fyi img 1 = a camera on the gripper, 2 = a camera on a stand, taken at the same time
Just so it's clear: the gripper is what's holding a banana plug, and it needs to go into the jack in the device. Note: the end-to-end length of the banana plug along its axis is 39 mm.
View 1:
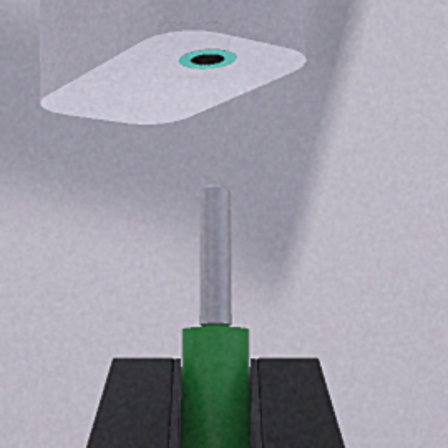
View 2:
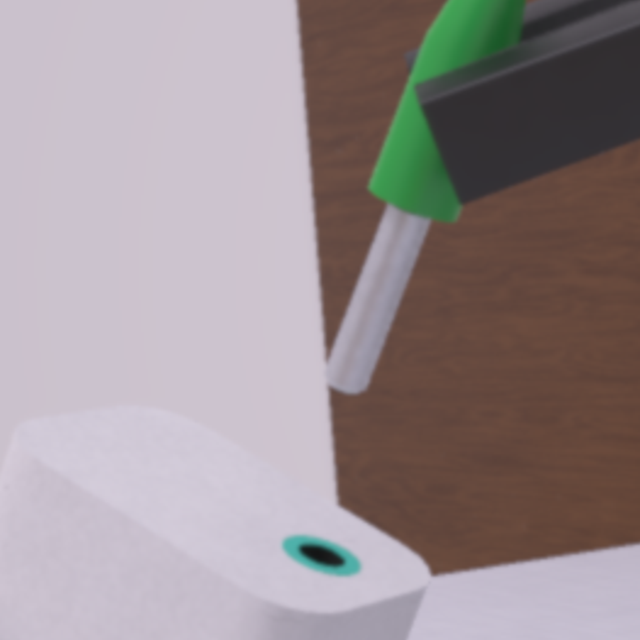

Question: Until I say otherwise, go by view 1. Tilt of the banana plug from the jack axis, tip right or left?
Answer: Right
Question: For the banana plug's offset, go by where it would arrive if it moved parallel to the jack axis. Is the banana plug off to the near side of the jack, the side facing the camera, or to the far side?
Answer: far
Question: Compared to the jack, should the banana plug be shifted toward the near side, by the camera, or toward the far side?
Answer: Toward the near side, 3.5 mm.
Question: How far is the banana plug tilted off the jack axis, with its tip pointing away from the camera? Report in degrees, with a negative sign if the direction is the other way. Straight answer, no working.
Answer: 1
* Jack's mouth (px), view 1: [207, 59]
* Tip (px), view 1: [215, 186]
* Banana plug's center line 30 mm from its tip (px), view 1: [215, 432]
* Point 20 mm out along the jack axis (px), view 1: [217, 210]
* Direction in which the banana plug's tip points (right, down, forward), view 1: [0.00, -0.95, 0.32]
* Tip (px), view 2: [342, 387]
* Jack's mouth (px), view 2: [321, 555]
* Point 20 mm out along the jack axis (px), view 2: [393, 360]
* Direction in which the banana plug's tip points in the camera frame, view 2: [-0.38, 0.91, 0.15]
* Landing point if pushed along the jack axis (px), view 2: [285, 545]
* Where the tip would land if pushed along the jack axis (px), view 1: [208, 68]
